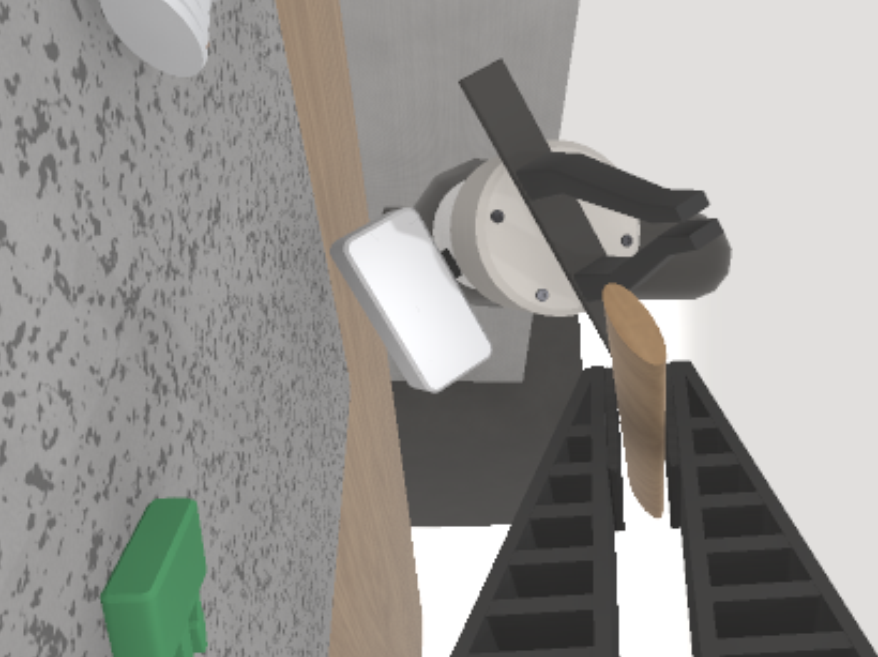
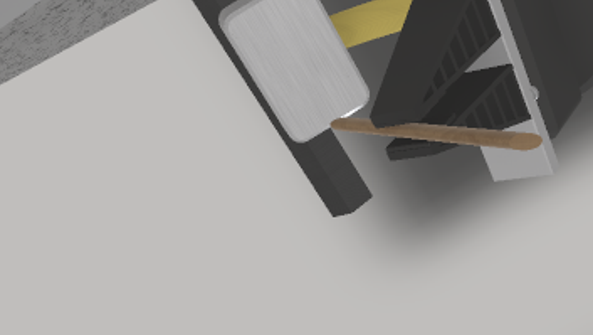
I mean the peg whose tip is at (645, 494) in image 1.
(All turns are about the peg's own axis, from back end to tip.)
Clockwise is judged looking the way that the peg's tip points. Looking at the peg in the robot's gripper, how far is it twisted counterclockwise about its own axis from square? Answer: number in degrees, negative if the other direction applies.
29

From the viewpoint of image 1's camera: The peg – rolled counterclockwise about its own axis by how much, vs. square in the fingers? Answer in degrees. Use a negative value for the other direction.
29

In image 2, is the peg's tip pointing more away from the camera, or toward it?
Toward

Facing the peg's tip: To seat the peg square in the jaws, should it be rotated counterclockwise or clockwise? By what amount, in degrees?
29° counterclockwise

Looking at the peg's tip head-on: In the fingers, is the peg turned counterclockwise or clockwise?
Clockwise
